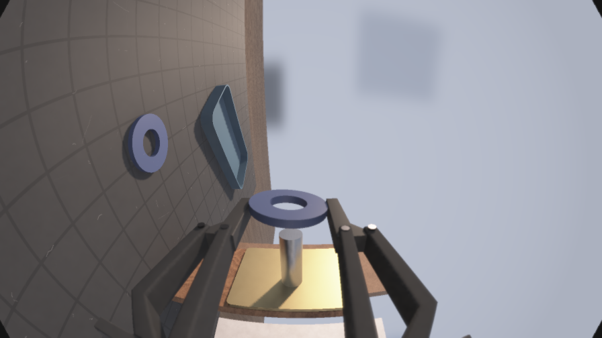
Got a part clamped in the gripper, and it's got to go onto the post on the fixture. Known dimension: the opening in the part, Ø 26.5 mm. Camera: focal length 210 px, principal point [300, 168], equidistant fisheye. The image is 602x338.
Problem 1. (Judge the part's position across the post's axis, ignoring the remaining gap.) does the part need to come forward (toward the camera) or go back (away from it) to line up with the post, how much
back, 17 mm

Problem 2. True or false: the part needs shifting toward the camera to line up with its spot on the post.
False

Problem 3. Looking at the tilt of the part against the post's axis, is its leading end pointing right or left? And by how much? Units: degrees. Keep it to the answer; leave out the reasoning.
left, 4.6°

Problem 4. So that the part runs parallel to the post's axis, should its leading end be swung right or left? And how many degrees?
right, 4.6°

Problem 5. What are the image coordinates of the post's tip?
[290, 233]

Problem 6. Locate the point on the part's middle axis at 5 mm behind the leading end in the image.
[288, 203]

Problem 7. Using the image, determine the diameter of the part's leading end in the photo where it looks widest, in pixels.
78 px

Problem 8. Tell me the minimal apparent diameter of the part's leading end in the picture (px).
32 px

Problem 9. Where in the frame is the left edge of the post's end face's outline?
[278, 233]

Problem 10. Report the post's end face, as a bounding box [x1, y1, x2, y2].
[278, 228, 302, 240]

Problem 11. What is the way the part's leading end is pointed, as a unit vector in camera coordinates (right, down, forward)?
[-0.08, 0.97, 0.22]

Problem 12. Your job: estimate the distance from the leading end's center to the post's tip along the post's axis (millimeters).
30 mm

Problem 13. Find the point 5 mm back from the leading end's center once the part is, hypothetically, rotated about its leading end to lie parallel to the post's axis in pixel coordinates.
[287, 203]

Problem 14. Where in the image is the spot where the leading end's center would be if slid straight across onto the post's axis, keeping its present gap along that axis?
[289, 200]

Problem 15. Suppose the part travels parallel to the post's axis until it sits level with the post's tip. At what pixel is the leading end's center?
[289, 245]

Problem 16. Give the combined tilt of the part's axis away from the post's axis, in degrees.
4.6°
